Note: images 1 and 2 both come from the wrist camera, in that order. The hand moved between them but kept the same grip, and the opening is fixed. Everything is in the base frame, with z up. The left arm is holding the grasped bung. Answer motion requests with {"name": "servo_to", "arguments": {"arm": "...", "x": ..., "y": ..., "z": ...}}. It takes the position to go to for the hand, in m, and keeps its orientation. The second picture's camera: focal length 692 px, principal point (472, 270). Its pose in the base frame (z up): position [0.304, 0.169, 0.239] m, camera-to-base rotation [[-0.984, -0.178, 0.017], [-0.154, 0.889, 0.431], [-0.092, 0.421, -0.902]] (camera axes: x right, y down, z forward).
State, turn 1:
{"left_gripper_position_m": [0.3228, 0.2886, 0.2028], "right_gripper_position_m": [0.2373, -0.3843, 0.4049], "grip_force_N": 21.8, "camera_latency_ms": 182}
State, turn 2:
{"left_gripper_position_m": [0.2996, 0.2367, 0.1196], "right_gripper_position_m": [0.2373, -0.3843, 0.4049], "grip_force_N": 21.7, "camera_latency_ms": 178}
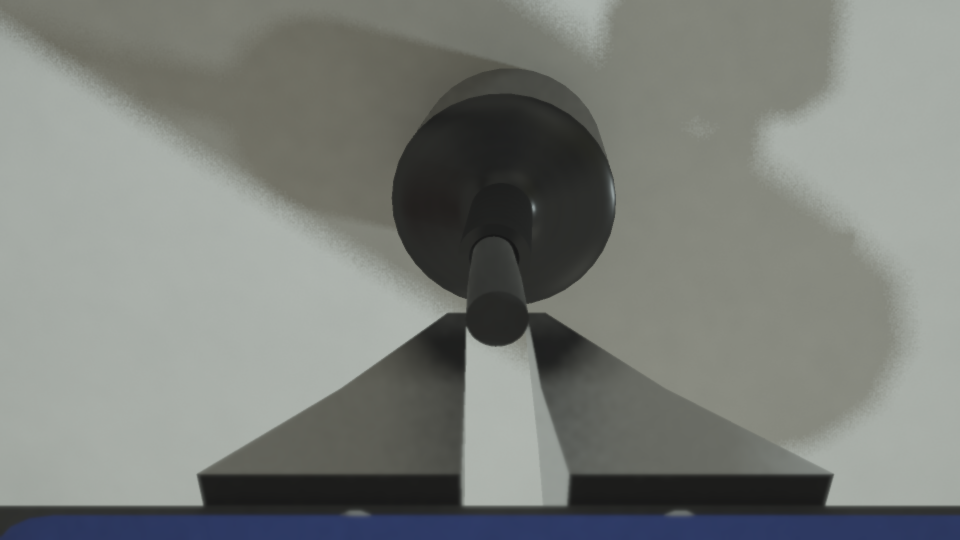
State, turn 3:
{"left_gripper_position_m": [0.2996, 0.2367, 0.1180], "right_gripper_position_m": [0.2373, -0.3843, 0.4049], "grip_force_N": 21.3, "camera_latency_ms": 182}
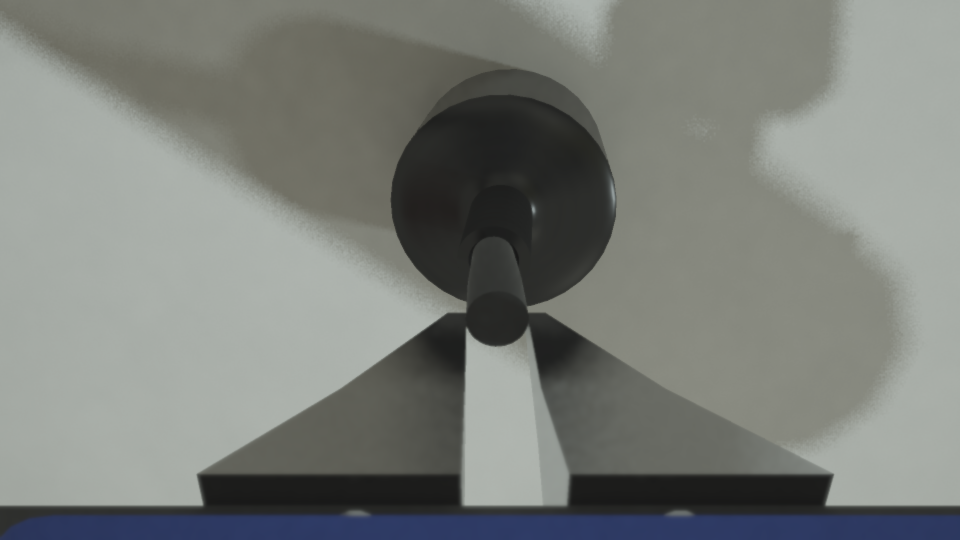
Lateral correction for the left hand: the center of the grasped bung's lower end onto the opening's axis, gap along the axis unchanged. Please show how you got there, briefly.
Now at [0.2996, 0.2367, 0.1180]
Move by [-0.0004, 0.0032, 0.0000]
x: 0.2996 - 0.0004 = 0.2992
y: 0.2367 + 0.0032 = 0.2399
z: 0.1180 + 0.0000 = 0.1180
So: {"name": "servo_to", "arguments": {"arm": "left", "x": 0.2992, "y": 0.2399, "z": 0.1180}}
